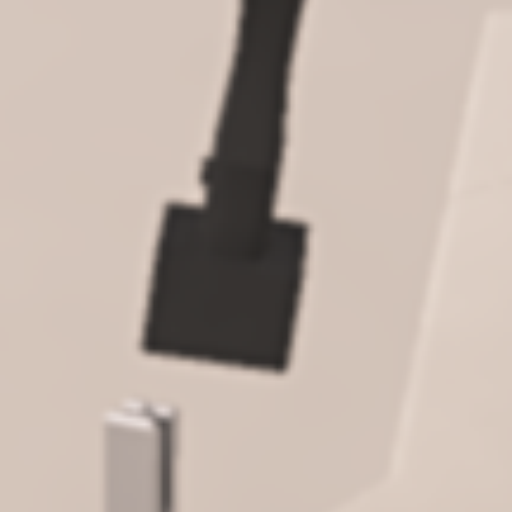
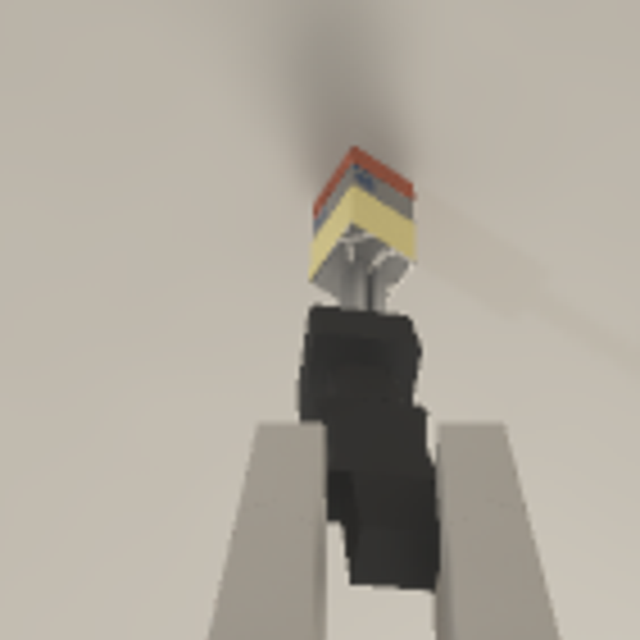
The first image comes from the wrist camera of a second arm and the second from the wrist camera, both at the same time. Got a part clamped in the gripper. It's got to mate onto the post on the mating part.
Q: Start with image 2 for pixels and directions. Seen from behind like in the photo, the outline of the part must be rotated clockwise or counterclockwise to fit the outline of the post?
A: clockwise
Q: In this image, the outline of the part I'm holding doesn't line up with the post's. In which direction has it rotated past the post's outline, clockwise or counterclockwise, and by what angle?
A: Counterclockwise, 24°.
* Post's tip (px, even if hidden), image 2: (360, 377)
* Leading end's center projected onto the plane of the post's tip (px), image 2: (354, 332)
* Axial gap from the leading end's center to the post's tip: 7.2 mm
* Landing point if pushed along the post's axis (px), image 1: (216, 404)
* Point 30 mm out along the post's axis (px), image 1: (145, 109)
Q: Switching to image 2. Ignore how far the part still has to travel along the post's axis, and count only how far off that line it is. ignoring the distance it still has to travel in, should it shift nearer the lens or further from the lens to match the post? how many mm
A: further from the lens, 7.2 mm
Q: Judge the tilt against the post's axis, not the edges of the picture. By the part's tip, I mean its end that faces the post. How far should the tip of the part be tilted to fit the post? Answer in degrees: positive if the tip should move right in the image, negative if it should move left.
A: +6°
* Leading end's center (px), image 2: (353, 358)
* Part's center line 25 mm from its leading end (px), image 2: (372, 440)
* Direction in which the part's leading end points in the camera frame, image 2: [-0.10, -0.49, 0.86]
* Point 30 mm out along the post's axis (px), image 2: (358, 500)
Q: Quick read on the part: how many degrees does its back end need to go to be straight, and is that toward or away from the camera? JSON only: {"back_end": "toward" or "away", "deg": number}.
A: {"back_end": "away", "deg": 7}
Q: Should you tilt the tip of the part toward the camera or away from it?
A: toward
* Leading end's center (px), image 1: (218, 334)
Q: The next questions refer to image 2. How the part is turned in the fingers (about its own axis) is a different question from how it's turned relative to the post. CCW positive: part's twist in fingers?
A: -9°
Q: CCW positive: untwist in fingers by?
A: +9°
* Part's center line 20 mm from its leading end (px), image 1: (249, 143)
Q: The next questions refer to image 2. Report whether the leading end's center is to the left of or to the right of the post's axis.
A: Left
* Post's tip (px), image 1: (142, 409)
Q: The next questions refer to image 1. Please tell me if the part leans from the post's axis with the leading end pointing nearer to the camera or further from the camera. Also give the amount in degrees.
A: 5° further
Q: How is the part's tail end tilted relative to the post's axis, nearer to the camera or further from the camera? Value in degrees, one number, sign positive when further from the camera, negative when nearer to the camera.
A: -5
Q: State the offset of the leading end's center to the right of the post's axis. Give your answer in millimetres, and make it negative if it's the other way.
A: 7.1
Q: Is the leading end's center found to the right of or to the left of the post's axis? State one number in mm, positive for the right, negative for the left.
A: 7.1
